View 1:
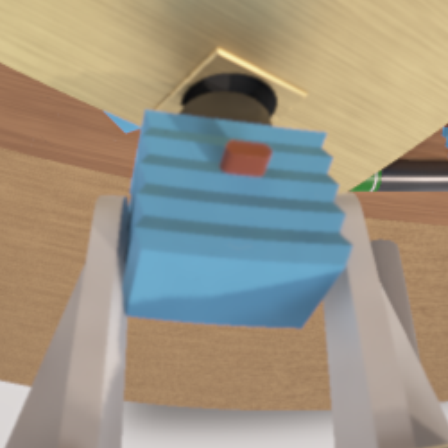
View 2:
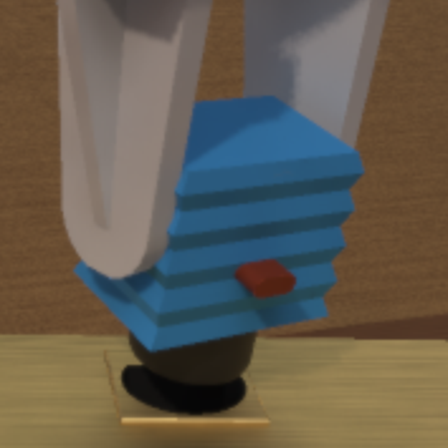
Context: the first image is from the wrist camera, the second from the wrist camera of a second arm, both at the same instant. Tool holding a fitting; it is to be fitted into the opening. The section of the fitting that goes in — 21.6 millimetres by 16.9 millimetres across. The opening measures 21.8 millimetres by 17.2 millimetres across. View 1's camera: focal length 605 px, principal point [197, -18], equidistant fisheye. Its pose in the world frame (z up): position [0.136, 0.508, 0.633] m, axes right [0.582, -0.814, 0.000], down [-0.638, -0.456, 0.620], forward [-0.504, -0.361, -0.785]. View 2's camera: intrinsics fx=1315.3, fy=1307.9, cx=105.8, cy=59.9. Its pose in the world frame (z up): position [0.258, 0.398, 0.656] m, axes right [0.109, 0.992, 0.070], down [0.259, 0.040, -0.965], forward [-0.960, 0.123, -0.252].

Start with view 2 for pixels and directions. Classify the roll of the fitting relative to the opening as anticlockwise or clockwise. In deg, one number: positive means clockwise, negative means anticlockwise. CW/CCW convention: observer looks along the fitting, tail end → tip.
-25
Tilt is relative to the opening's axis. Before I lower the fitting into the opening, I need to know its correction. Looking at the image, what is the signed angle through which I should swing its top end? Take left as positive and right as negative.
5°
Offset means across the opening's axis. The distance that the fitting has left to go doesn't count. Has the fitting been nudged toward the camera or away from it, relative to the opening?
Away from it
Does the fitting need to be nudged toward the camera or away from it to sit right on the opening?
Toward it
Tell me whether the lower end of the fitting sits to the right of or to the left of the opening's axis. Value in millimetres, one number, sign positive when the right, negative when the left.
0
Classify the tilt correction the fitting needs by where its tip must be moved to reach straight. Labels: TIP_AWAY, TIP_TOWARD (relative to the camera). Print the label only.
TIP_TOWARD
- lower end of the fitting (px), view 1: [222, 126]
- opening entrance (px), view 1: [229, 105]
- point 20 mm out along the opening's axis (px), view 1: [232, 180]
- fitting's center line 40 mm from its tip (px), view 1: [230, 284]
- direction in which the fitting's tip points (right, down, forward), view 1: [0.00, -0.51, 0.86]
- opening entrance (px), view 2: [183, 382]
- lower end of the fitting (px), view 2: [188, 350]
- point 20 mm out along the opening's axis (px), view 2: [193, 275]
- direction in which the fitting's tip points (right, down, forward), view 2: [-0.16, 0.93, 0.35]
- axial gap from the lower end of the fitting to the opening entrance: 5 mm
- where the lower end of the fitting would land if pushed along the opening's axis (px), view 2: [185, 377]
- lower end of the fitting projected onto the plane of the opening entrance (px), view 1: [221, 108]
